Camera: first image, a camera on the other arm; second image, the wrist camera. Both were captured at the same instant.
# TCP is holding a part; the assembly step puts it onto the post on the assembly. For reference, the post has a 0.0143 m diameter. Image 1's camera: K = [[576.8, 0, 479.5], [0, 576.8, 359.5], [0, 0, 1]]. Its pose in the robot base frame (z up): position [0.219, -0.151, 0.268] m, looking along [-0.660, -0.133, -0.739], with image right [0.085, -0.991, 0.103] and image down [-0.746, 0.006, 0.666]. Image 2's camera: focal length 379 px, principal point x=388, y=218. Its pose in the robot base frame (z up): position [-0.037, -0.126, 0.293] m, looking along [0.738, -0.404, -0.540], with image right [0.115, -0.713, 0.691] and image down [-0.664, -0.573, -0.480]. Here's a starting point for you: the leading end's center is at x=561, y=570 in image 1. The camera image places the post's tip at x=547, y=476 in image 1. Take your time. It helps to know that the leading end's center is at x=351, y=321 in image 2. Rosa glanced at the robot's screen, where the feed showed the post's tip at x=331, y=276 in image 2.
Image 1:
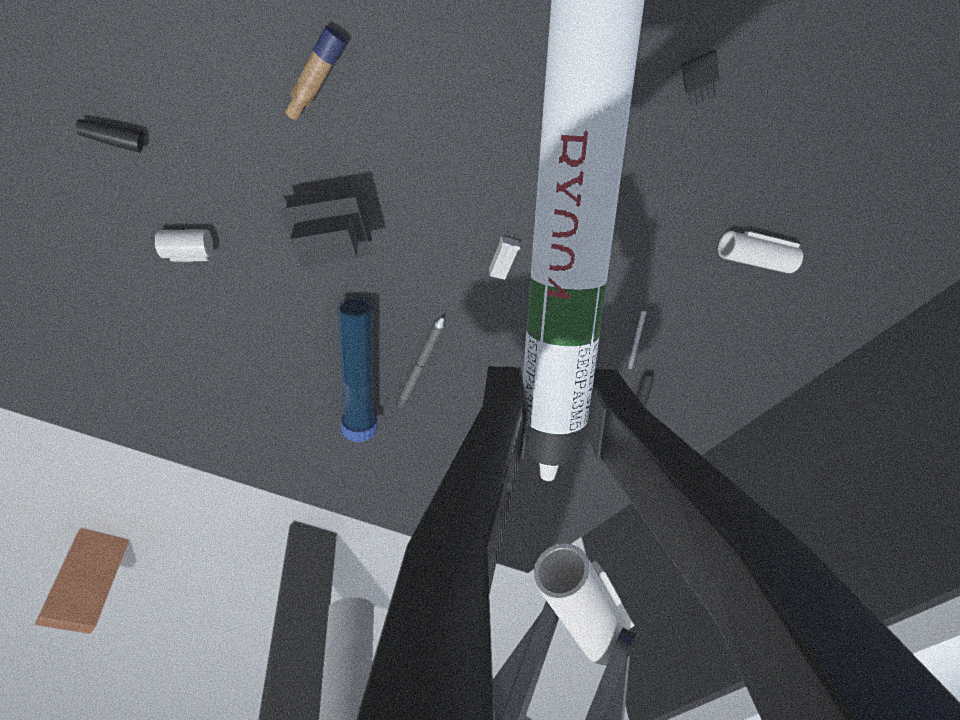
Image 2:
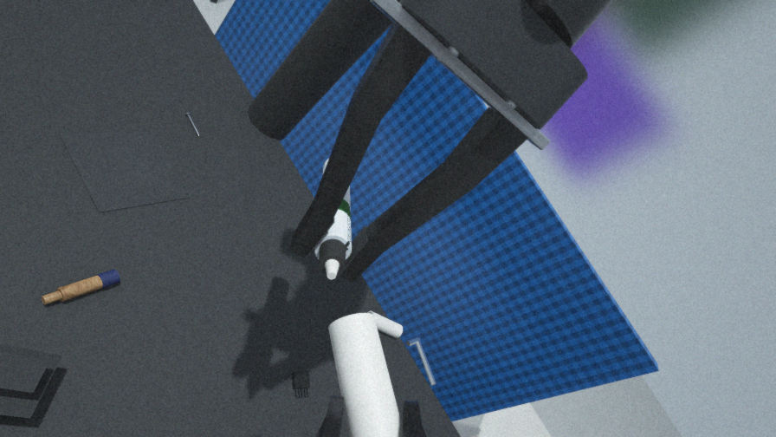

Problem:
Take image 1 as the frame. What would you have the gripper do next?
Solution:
Swing the part's back end 21° left and 21° towards the camera, pivoting on its leading end. Shift the part 7.5 mm left and 5.2 mm away from the camera. Then push it straight on.
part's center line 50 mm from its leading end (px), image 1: x=601, y=632
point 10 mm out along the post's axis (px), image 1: x=545, y=502
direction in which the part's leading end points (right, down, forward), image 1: [-0.39, -0.69, -0.61]
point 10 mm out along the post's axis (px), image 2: x=330, y=289
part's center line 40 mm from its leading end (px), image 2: x=375, y=429
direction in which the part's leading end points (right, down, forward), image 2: [-0.26, -0.83, 0.50]
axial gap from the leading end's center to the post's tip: 31.8 mm
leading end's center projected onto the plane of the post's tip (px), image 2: x=350, y=272
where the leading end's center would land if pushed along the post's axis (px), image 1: x=571, y=490
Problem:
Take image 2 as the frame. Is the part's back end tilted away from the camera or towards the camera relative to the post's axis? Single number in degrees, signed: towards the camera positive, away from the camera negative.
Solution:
-27
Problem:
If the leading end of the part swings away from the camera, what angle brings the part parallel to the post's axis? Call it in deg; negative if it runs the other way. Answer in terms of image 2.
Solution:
27
